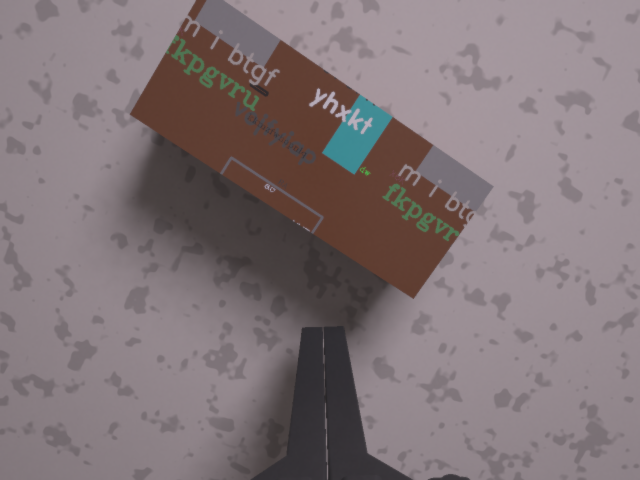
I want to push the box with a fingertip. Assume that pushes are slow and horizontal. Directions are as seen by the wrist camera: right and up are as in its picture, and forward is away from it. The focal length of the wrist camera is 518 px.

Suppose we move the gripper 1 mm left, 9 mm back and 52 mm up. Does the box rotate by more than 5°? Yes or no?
Yes

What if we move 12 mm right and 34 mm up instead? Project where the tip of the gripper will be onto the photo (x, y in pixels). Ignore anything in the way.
(367, 228)

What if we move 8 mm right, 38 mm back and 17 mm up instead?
(367, 311)

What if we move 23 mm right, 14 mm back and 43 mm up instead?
(423, 186)
